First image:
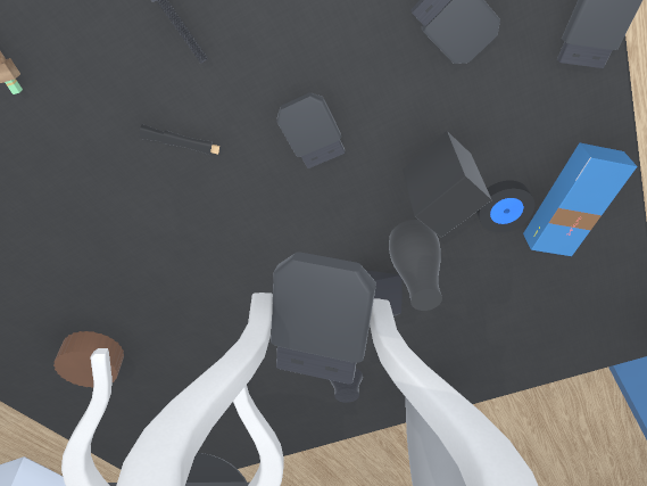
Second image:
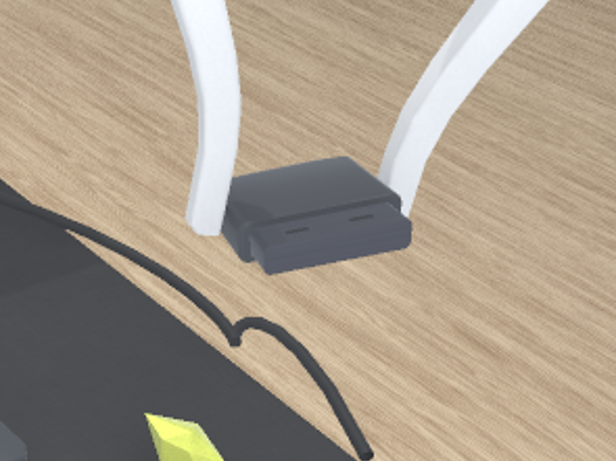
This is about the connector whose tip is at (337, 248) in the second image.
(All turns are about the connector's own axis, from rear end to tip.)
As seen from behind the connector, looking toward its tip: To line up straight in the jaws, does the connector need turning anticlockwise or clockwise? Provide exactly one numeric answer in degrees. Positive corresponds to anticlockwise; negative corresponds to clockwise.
15

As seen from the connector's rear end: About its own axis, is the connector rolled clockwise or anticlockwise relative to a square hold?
clockwise

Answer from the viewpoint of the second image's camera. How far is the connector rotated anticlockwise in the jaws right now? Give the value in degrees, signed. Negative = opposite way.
15
